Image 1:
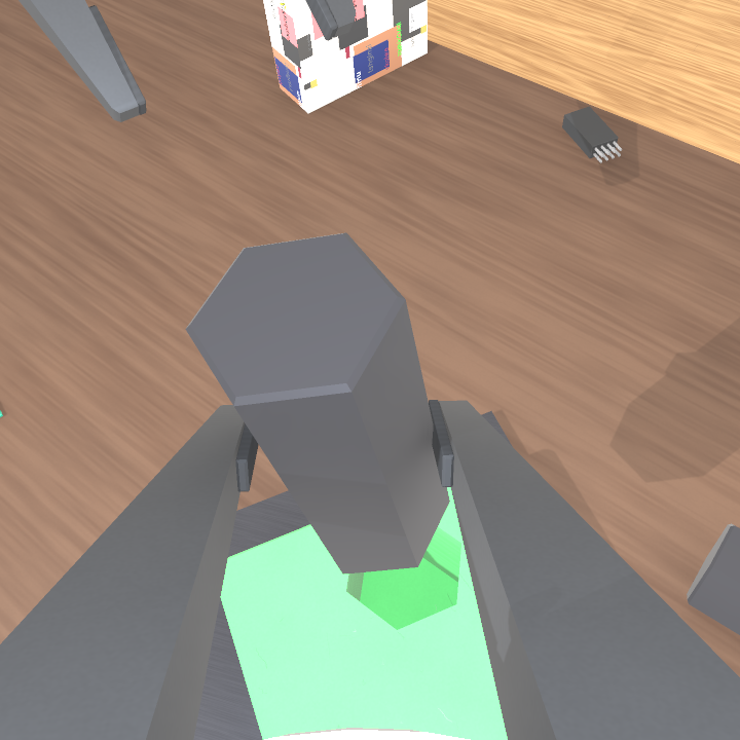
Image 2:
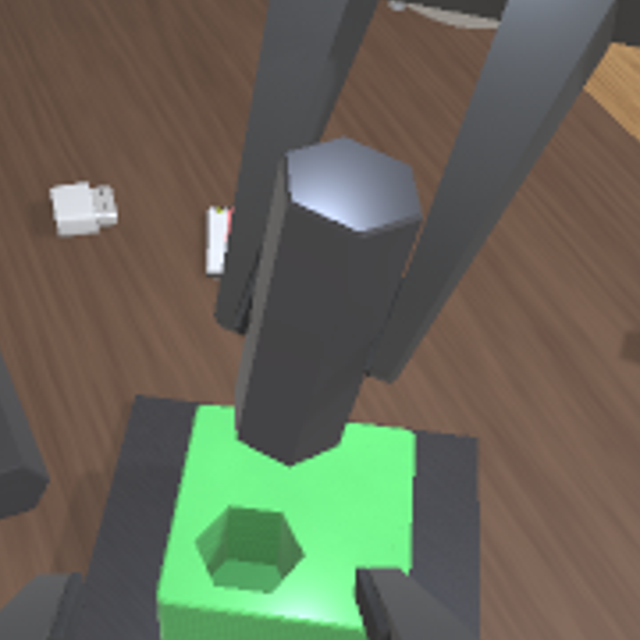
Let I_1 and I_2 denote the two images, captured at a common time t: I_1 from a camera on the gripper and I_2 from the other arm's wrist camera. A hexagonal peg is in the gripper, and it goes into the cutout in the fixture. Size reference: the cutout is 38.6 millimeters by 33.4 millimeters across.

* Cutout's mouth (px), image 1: (404, 566)
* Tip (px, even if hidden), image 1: (378, 510)
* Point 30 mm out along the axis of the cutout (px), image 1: (401, 528)
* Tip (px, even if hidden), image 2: (285, 421)
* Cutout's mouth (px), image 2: (249, 548)
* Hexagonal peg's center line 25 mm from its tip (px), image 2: (302, 362)
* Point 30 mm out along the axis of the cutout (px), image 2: (253, 497)
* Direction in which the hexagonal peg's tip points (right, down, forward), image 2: [-0.15, 0.53, 0.83]
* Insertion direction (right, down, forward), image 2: [-0.04, 0.55, 0.83]
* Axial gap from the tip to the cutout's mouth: 60.9 mm
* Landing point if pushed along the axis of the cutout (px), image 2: (272, 536)
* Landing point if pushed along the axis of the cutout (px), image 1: (390, 594)

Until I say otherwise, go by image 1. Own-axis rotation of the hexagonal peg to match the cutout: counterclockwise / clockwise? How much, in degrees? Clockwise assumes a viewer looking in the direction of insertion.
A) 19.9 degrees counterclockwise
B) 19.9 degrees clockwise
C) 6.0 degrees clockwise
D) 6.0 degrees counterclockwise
A

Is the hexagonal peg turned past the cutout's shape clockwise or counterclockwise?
clockwise

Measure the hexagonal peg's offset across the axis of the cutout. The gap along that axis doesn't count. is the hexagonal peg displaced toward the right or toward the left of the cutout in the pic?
toward the left

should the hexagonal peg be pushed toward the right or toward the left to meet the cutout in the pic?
toward the right

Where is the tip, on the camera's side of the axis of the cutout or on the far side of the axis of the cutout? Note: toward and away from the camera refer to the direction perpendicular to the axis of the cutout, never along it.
Camera's side

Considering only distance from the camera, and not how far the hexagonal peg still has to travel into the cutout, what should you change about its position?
Move it farther from the camera

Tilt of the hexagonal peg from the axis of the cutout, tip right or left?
Right

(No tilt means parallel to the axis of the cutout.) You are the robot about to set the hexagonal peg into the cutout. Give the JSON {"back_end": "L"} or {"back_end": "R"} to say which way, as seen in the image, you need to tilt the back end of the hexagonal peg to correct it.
{"back_end": "R"}

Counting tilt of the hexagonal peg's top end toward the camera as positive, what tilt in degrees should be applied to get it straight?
-1.8°

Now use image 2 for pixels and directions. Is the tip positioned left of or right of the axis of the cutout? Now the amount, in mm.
7.7 mm right
